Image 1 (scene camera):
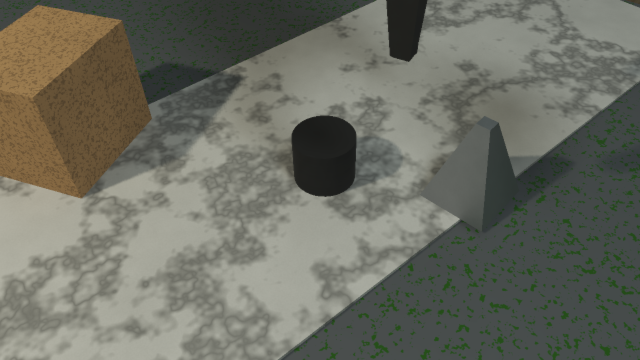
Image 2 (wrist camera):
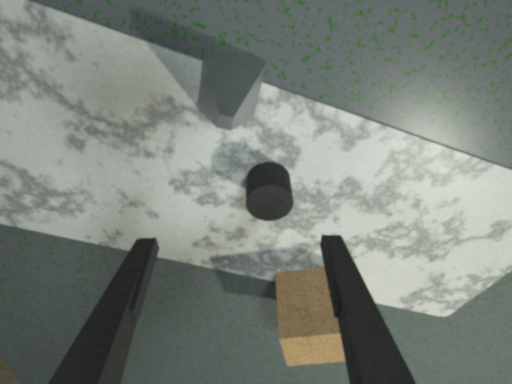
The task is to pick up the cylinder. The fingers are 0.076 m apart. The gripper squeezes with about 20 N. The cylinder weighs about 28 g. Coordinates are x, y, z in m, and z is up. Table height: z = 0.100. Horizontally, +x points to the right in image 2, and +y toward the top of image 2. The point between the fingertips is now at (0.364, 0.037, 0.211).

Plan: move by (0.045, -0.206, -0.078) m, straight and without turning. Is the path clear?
No.

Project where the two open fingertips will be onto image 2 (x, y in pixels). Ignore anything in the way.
(254, 316) and (326, 315)

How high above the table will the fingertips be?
0.033 m

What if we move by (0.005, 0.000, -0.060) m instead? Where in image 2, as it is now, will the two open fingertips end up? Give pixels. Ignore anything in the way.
(188, 167) and (313, 164)

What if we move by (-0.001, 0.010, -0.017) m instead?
(159, 202) and (315, 199)

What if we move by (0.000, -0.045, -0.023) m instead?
(180, 263) and (305, 260)

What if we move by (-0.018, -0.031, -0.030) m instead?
(149, 238) and (276, 236)
